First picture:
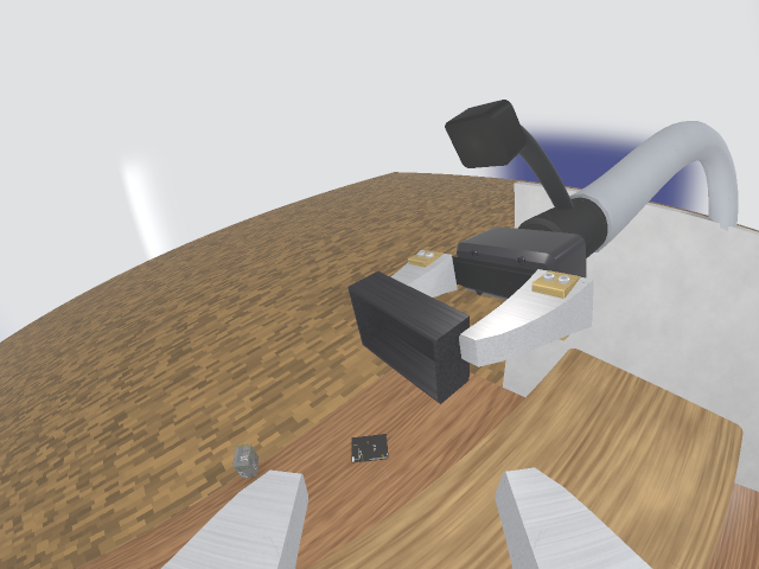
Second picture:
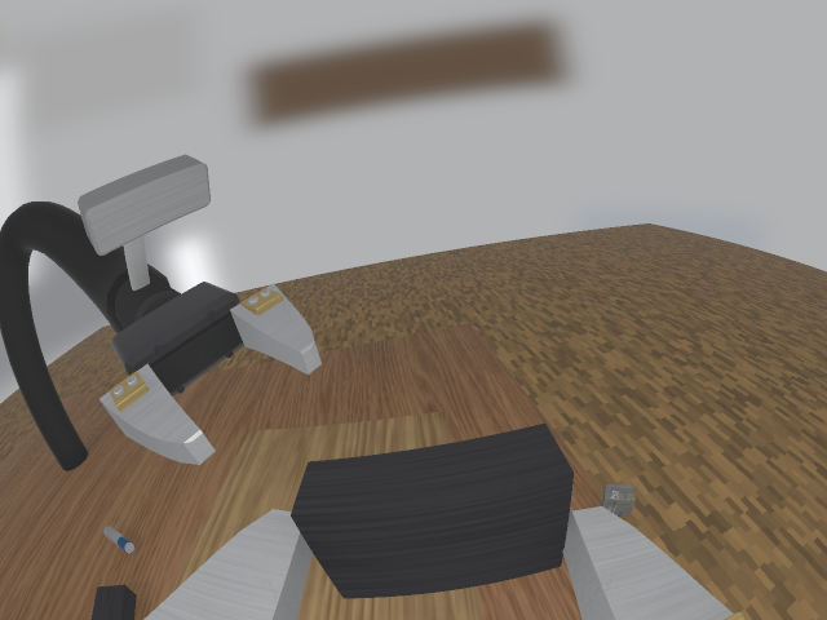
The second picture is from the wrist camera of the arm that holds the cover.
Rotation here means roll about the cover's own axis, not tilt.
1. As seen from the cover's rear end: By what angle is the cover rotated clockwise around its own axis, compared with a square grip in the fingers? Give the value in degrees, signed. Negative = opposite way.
-11
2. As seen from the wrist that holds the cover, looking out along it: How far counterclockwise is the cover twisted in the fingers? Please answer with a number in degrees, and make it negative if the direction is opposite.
11
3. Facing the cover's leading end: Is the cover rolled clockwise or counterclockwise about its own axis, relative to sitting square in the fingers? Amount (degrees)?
clockwise, 11 degrees
